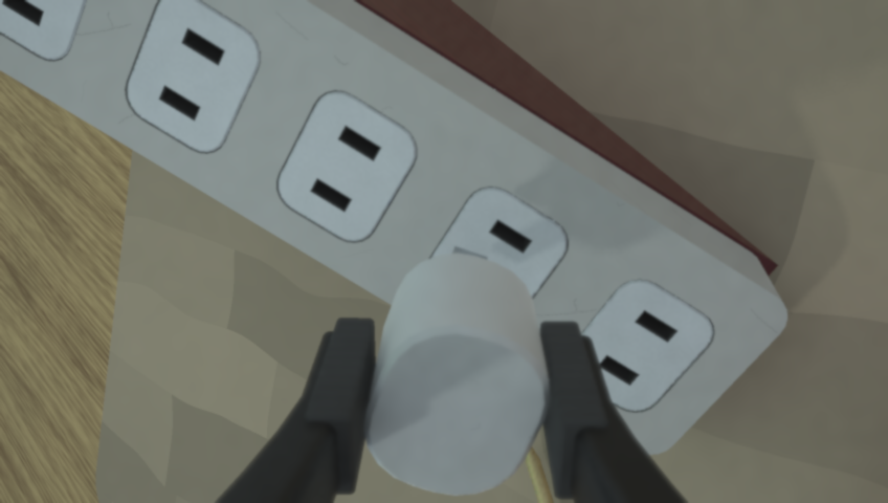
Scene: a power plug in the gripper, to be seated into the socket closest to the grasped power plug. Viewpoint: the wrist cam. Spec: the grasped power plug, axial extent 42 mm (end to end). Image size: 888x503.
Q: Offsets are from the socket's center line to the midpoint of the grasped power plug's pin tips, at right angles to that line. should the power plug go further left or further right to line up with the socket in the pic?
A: further right

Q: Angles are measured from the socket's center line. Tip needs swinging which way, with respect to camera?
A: Toward the camera.

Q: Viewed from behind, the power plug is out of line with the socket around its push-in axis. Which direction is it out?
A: Counterclockwise

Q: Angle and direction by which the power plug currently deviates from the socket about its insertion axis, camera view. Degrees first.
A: 11° counterclockwise

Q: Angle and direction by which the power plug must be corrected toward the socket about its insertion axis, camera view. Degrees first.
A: 11° clockwise

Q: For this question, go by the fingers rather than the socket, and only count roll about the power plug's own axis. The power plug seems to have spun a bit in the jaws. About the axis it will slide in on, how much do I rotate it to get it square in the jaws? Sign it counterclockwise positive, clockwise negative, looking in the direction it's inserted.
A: 19°

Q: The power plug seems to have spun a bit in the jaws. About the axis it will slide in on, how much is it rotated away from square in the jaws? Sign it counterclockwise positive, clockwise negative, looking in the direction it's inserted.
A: -19°

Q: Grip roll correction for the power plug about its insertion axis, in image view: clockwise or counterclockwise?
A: counterclockwise

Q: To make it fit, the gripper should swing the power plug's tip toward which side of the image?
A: Right

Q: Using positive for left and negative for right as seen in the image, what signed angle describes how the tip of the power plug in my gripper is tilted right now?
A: 7°

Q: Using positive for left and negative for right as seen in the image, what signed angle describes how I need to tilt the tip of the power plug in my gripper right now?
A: -7°
